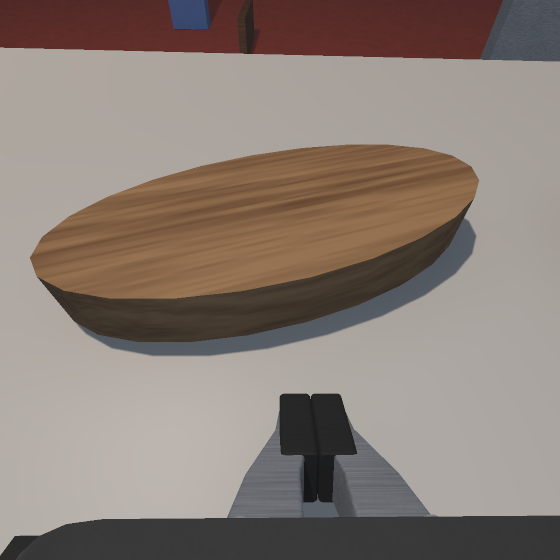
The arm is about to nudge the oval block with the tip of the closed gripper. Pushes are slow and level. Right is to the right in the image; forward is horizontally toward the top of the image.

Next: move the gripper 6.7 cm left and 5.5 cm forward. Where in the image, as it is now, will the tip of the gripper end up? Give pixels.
[144, 283]

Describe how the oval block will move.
It slides, and turns clockwise by about 15° (seen from above).
